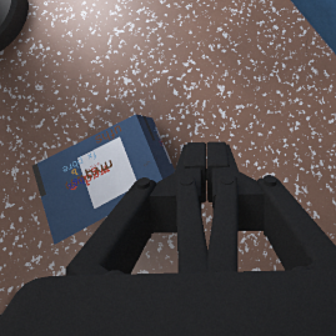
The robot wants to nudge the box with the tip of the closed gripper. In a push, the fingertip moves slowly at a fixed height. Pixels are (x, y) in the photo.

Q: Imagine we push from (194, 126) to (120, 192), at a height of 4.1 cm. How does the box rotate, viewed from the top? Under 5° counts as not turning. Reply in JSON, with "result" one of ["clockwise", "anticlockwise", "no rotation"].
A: {"result": "clockwise"}
